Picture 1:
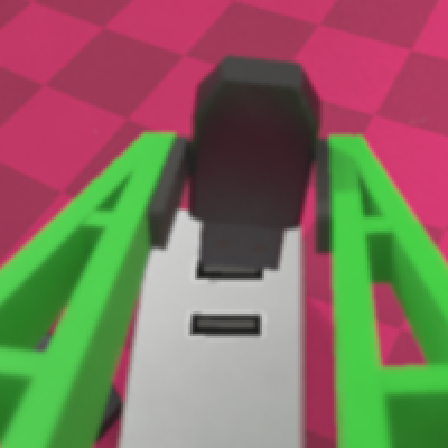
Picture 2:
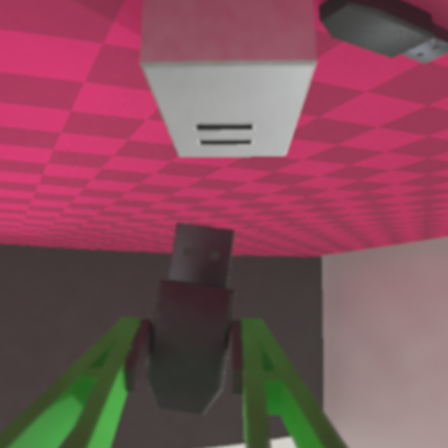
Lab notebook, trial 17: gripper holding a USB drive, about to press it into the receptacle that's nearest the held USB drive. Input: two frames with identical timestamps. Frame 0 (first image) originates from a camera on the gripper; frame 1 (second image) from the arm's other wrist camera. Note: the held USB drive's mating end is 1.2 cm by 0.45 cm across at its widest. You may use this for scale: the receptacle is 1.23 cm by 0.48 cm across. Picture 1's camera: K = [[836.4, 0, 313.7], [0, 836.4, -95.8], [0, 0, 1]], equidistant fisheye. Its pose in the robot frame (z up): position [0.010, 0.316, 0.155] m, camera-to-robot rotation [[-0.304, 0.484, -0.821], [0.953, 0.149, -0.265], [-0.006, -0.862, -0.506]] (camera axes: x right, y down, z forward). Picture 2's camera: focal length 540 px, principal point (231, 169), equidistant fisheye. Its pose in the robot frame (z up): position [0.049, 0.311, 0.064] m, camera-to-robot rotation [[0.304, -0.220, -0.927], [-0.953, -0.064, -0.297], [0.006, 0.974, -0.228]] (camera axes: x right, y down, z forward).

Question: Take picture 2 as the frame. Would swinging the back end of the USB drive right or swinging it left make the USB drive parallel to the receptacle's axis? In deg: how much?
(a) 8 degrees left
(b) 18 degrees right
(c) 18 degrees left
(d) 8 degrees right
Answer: d
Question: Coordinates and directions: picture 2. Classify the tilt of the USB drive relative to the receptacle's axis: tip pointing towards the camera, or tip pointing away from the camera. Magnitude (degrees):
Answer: 0 degrees
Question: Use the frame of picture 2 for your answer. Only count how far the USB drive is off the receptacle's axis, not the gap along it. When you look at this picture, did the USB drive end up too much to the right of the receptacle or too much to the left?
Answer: left
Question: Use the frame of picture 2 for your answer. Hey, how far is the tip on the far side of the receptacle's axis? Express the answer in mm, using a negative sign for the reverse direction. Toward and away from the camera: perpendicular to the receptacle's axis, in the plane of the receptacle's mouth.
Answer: -0.4
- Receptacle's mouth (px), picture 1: (225, 325)
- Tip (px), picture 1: (239, 256)
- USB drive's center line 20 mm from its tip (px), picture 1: (249, 170)
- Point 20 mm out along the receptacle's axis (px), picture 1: (214, 259)
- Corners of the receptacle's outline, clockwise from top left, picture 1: (190, 312), (262, 314), (261, 337), (188, 336)
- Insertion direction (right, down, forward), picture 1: [0.01, 0.86, 0.51]
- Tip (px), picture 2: (206, 227)
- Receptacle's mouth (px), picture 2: (224, 126)
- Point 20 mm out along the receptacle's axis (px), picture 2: (224, 219)
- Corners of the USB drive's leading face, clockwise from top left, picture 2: (176, 221), (235, 229), (234, 232), (178, 224)
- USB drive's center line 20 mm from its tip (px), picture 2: (192, 323)
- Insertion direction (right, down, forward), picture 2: [-0.01, -0.97, 0.23]
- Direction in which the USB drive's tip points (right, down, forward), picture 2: [0.13, -0.97, 0.22]
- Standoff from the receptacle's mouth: 21.7 mm
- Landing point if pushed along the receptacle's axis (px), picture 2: (206, 126)
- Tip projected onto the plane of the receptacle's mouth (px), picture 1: (248, 328)
